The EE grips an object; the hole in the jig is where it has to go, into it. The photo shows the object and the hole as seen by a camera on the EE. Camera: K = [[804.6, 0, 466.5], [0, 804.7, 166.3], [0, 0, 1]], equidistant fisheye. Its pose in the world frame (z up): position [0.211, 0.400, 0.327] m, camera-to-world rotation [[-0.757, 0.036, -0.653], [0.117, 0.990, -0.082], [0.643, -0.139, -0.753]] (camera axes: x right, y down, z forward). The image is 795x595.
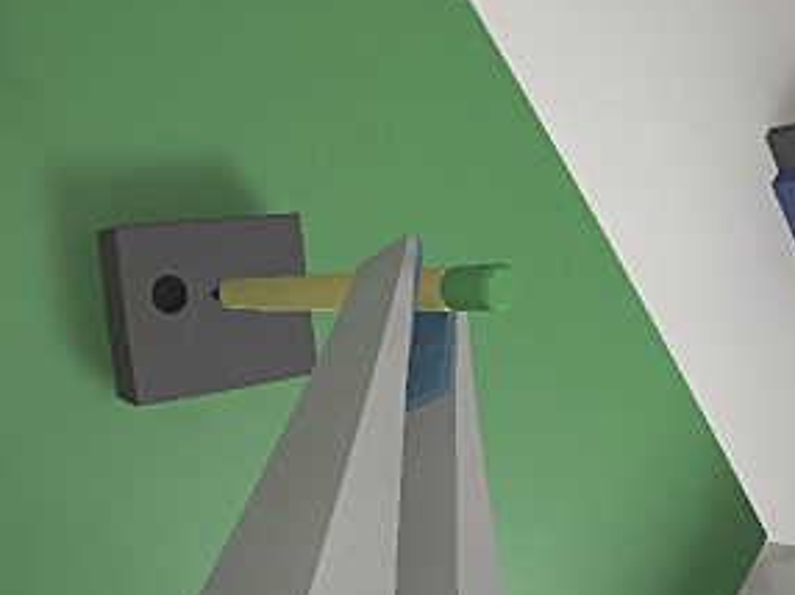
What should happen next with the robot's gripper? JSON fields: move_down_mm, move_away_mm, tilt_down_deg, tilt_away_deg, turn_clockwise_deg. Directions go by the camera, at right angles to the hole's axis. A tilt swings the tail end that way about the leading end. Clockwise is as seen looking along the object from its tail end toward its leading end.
{"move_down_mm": 0.3, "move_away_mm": -0.2, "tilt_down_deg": 0, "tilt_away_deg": 0, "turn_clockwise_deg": 0}

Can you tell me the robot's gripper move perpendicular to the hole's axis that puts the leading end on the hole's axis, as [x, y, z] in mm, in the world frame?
[0.2, 0.2, 0.0]

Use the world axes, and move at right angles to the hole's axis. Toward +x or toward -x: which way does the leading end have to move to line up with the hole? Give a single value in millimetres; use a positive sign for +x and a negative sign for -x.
0

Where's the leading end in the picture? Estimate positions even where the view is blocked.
(207, 294)

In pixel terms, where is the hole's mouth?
(170, 294)

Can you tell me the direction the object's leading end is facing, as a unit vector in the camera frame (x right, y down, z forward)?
[-0.64, 0.14, 0.75]

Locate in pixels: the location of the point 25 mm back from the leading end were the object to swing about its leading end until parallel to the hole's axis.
(236, 293)

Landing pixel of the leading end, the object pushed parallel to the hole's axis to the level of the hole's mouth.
(170, 294)
